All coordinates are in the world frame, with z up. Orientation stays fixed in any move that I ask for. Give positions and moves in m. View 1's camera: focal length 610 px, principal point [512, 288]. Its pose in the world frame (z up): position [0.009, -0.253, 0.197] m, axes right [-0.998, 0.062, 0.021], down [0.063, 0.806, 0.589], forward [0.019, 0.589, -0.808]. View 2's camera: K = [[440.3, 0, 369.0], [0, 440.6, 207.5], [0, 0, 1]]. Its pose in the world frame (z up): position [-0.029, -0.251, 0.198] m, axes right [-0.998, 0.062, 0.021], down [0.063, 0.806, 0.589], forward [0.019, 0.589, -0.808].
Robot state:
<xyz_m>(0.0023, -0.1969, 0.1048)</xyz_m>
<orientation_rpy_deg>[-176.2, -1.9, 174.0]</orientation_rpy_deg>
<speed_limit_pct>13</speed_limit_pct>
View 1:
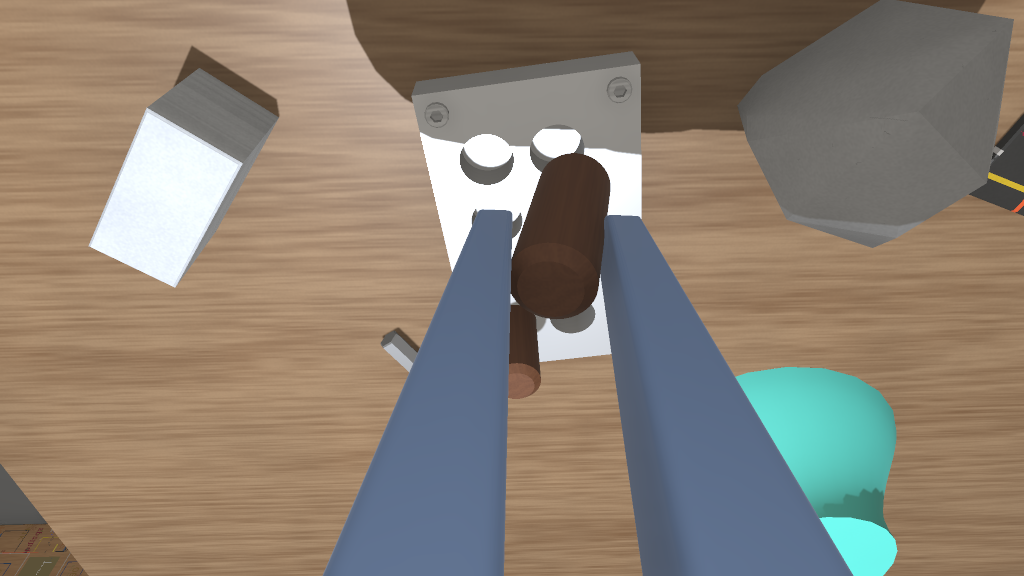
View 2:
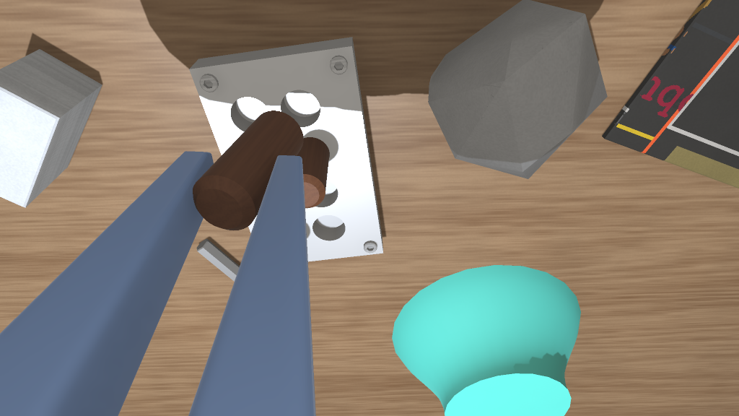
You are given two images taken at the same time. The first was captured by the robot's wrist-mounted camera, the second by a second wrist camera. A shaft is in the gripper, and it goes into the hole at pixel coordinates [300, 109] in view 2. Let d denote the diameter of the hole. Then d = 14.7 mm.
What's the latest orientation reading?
[-176.2, -1.9, 174.0]
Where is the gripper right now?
(0.0023, -0.1969, 0.1048)
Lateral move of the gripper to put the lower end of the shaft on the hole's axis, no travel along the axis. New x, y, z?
(0.0029, -0.1859, 0.1048)
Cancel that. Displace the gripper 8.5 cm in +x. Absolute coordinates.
(0.0873, -0.1969, 0.1048)
